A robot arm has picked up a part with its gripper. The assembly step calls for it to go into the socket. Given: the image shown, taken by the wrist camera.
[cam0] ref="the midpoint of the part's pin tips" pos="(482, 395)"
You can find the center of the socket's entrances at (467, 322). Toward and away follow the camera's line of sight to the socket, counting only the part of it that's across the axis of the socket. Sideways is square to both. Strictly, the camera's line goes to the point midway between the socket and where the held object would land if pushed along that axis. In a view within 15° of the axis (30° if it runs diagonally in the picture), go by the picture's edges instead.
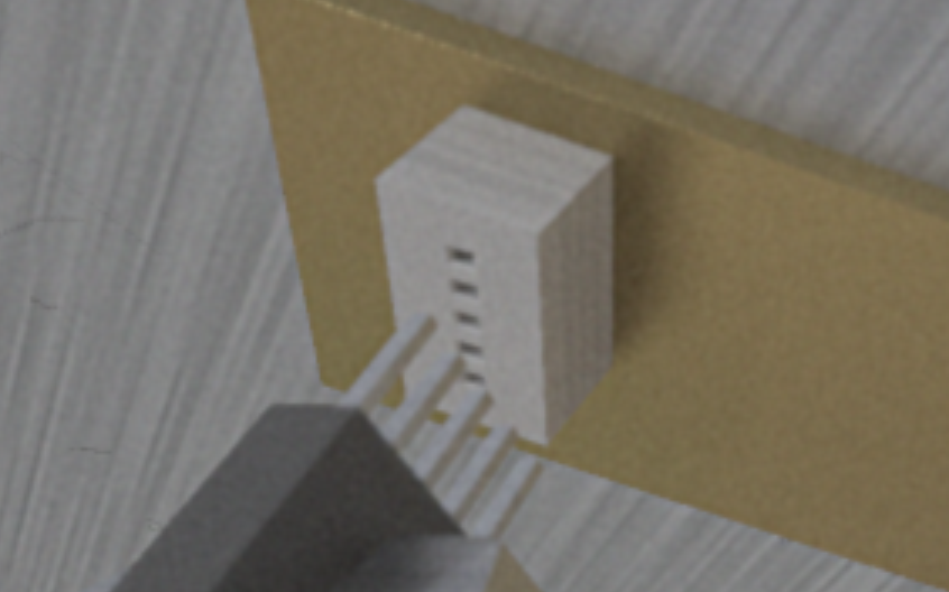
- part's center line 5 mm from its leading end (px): (425, 475)
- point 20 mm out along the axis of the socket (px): (204, 590)
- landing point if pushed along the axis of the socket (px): (617, 247)
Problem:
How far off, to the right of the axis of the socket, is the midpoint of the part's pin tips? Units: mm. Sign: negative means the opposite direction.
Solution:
4
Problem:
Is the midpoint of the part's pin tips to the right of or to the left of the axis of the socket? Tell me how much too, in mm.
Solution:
right, 4 mm
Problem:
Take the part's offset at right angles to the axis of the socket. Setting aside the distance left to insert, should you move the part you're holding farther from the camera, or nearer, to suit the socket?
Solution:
Farther
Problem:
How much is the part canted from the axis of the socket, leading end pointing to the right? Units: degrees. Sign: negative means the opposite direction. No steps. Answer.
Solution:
-7
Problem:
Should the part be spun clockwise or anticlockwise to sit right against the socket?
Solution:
clockwise
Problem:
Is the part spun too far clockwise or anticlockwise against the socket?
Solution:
anticlockwise
